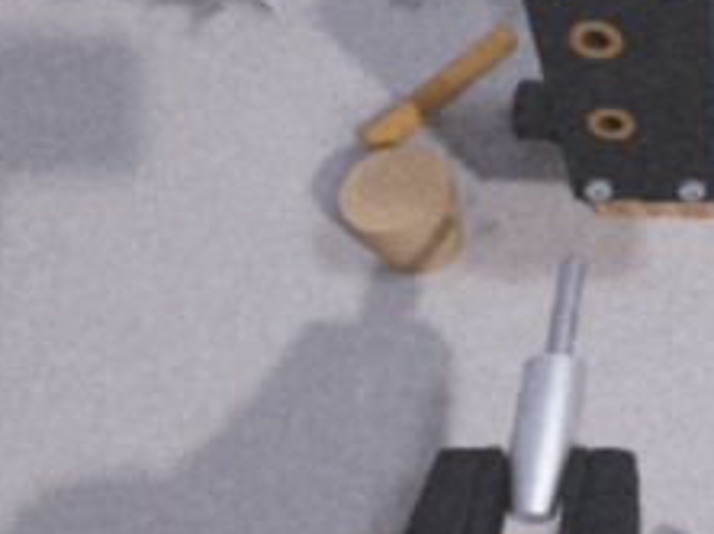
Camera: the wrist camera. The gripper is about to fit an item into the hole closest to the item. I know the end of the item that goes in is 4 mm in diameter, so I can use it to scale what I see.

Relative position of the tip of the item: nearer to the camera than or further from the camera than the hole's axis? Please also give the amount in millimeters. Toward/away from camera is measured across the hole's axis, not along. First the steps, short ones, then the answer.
Tip at x=574, y=258, hole at x=611, y=124
Gap along the axis ≈ 25.4 mm
Pushed straight in, it lands at x=594, y=134
Its miss has a component of 12.6 px further from the camera
Scale that way ≈ 3.54 px/mm
Offset = 12.6 / 3.54 = 3.6 mm
=> 3.6 mm further
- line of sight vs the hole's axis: 51°
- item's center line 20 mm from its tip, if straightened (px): x=554, y=380
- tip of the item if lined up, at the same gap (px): x=592, y=249
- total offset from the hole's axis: 4.4 mm
